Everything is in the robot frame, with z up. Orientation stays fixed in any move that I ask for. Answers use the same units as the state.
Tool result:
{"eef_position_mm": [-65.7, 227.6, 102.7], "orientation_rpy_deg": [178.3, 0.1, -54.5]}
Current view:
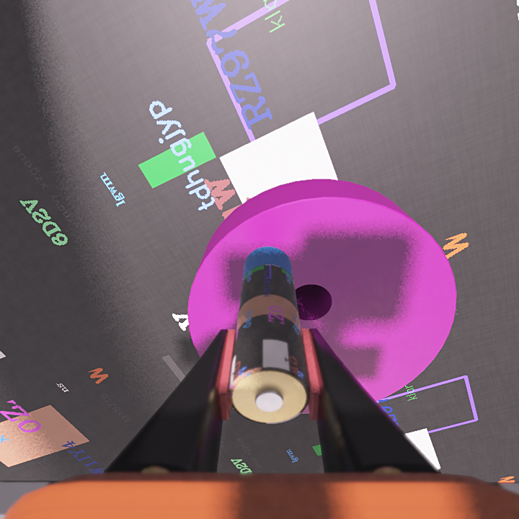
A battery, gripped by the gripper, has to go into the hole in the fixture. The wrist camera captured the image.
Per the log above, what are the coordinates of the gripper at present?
[-65.7, 227.6, 102.7]

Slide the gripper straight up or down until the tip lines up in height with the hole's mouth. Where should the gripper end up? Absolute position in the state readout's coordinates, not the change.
[-65.7, 227.6, 82.3]

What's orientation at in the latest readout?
[178.3, 0.1, -54.5]
